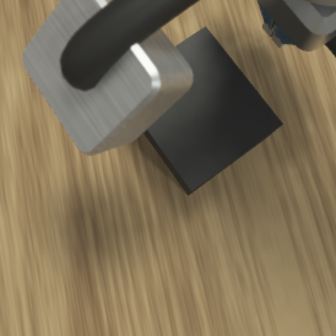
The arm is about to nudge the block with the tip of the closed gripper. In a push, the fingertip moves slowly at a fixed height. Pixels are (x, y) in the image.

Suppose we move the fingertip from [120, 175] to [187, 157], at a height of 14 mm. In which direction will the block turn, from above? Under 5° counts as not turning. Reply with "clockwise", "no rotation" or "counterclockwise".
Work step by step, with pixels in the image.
In the image, it goes mostly right.
The center of mass is at [196, 114].
The push's line passes below the center of mass.
Pushing right, below the center of mass, turns it counterclockwise.
Answer: counterclockwise
